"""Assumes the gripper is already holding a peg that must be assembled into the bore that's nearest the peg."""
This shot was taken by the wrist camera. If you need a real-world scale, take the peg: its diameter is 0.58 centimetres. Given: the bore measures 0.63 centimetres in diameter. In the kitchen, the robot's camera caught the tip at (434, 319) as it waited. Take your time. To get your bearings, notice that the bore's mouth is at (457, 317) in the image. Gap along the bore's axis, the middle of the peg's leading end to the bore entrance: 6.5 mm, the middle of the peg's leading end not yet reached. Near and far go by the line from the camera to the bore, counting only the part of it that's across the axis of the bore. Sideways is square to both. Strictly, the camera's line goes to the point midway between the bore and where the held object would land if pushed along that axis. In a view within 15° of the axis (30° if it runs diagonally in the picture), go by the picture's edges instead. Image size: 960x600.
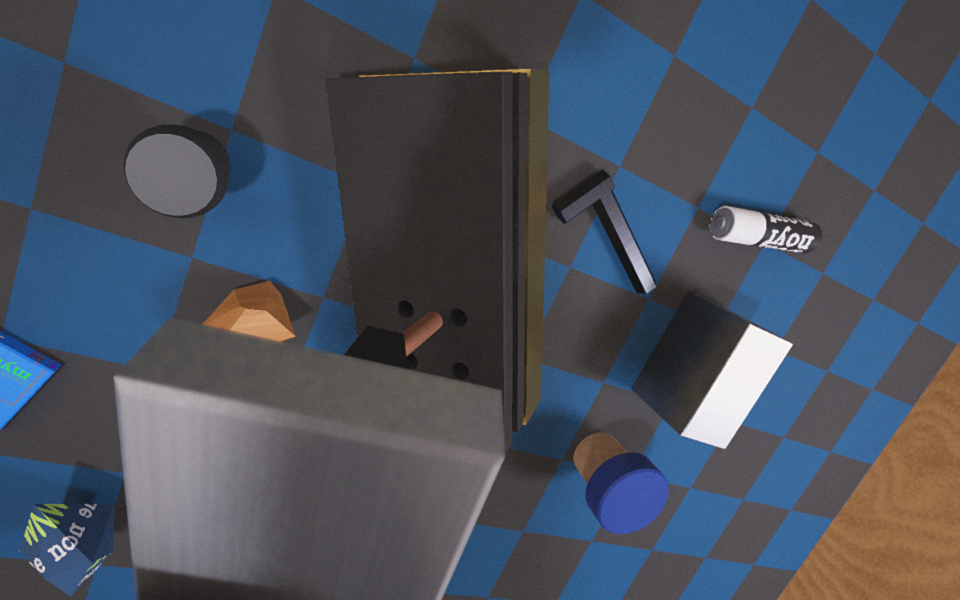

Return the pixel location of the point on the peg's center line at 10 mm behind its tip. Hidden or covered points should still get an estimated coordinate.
(418, 332)
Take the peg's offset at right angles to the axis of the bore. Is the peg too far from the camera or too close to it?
Too far from the camera, by 2 mm.
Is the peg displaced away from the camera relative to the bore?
Yes
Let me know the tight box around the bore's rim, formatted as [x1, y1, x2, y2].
[448, 308, 467, 327]
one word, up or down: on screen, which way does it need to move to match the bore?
down
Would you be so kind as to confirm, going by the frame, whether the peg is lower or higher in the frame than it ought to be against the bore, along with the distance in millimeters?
Higher, 4 mm
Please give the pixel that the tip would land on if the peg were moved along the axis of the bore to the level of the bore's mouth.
(444, 311)
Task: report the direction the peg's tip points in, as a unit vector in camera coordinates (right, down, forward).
[0.38, -0.34, 0.86]
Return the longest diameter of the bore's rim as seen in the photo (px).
20
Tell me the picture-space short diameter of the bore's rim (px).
16
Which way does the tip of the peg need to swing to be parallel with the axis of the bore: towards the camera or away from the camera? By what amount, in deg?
1.4 degrees towards
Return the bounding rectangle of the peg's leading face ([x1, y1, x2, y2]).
[427, 312, 441, 326]
